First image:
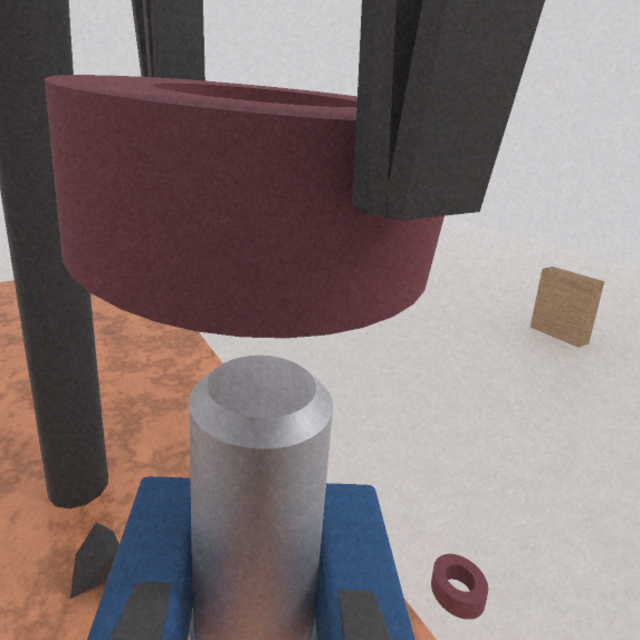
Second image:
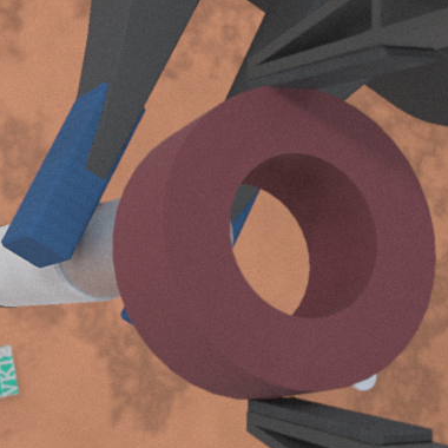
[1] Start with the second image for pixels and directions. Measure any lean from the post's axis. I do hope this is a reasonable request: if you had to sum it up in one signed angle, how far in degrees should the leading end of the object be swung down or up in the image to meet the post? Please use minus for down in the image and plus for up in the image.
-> +7°
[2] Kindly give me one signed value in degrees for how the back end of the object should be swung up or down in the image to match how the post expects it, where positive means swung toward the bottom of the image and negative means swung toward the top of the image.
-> +7°
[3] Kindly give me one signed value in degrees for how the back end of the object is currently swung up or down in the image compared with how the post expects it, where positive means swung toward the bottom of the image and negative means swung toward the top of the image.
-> -7°
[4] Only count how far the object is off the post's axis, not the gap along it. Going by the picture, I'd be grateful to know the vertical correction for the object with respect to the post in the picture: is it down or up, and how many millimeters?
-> Up, 4.1 mm
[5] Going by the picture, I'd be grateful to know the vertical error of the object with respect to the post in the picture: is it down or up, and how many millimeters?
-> Down, 4.1 mm
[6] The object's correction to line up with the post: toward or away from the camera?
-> Away
